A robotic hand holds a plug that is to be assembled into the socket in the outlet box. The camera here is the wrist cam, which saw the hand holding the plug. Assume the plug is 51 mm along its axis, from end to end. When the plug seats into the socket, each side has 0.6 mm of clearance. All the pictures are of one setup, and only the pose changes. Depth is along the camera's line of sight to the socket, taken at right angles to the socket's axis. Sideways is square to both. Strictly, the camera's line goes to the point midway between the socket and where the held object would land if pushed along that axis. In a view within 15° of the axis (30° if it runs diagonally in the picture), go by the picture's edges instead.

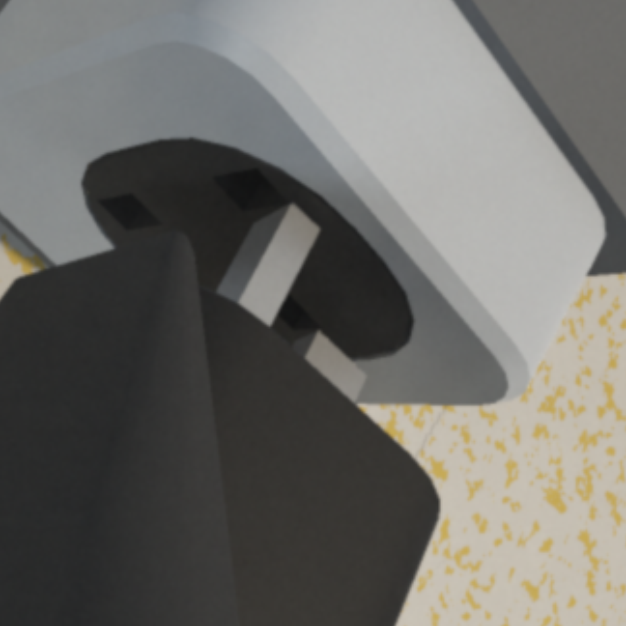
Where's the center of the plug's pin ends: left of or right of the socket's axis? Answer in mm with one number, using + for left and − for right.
-7.2
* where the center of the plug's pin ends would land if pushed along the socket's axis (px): [298, 293]

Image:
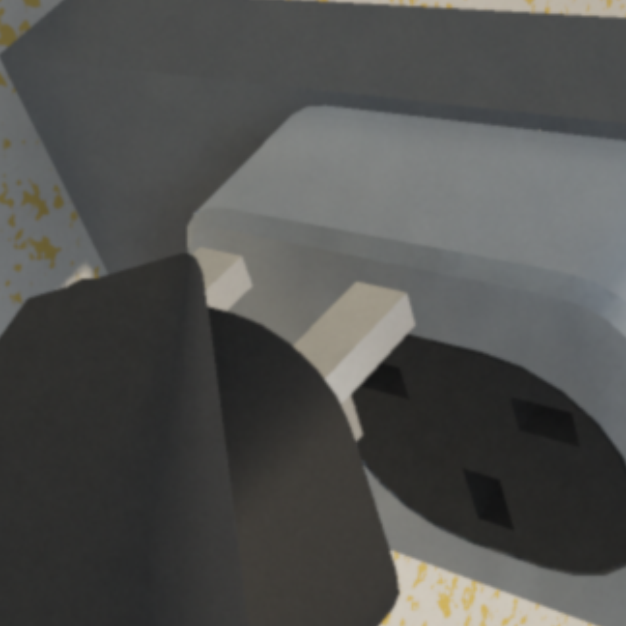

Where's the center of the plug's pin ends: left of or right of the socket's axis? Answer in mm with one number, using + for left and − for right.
20.6
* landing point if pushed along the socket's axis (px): [355, 317]

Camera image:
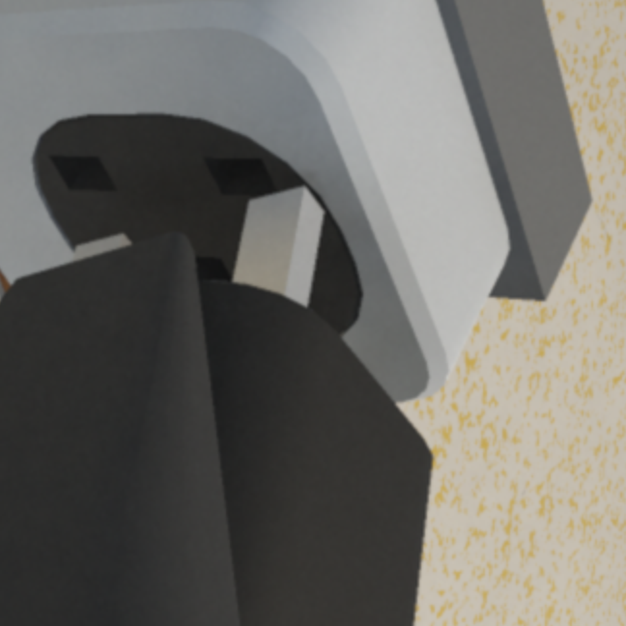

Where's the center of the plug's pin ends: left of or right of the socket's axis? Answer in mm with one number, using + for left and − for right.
-7.0
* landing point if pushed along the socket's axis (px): [263, 241]

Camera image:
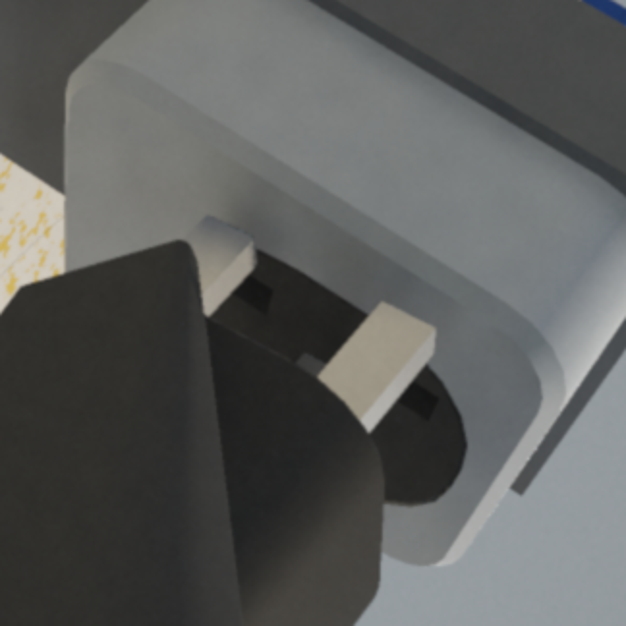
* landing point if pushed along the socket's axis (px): [330, 327]

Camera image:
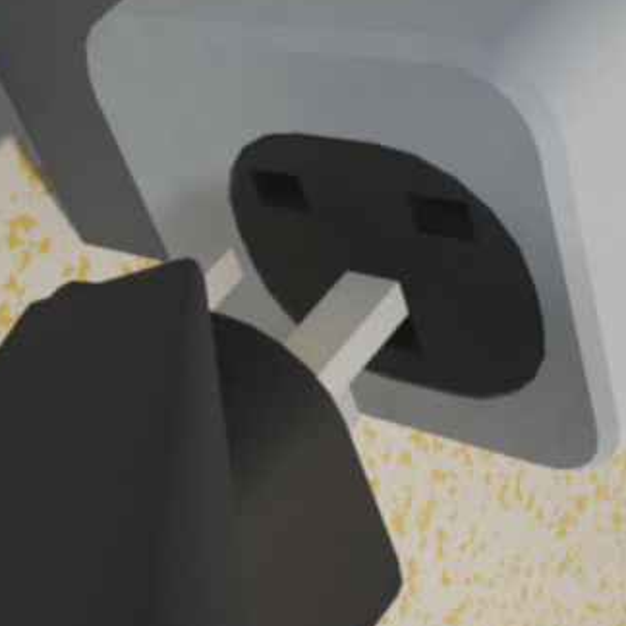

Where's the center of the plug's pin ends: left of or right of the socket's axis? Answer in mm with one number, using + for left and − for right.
0.0
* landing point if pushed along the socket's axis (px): [379, 271]

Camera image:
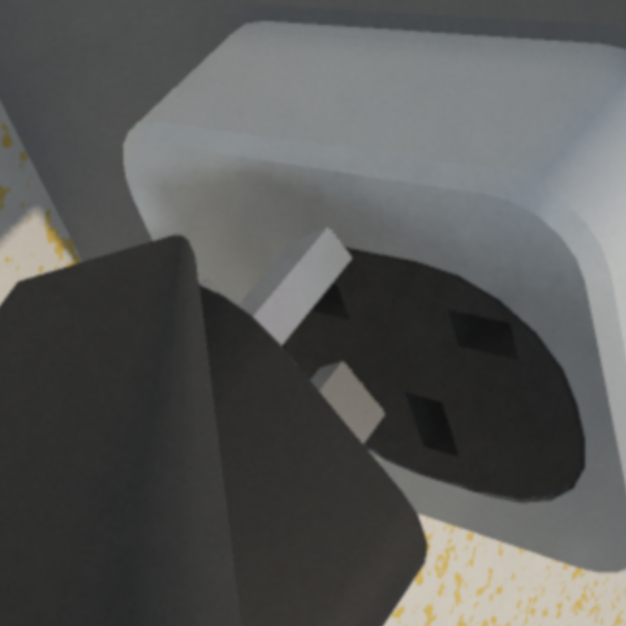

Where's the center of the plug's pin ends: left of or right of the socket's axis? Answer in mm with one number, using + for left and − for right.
11.7
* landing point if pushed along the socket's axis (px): [341, 306]

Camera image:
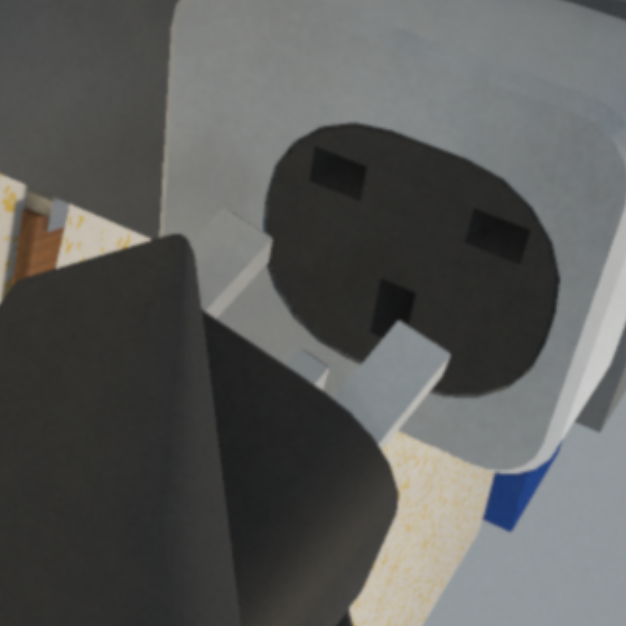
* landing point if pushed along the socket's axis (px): [436, 213]
